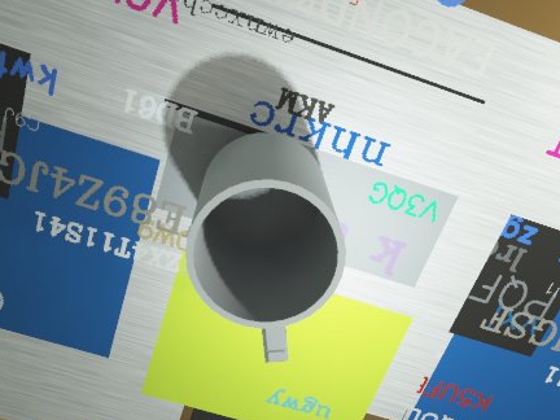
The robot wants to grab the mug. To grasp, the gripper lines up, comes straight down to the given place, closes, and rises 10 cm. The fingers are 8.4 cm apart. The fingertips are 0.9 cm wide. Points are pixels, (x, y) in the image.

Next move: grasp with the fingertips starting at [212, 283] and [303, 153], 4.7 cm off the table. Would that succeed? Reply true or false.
true
